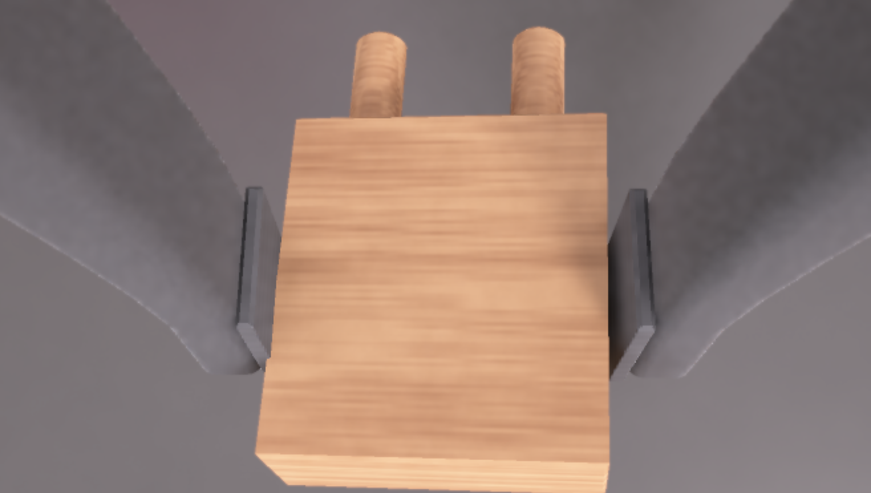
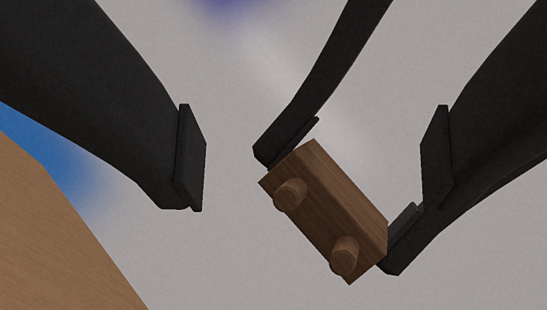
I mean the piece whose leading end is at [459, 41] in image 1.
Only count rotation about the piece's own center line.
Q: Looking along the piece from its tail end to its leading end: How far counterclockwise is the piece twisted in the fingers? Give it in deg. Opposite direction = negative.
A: 6.3
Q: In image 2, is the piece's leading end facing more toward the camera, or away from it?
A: Toward
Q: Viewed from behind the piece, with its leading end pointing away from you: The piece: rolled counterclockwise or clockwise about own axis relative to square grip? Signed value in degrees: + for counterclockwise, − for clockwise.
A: 6.3
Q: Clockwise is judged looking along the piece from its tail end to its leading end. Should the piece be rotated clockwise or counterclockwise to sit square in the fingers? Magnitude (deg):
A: 6.3° clockwise
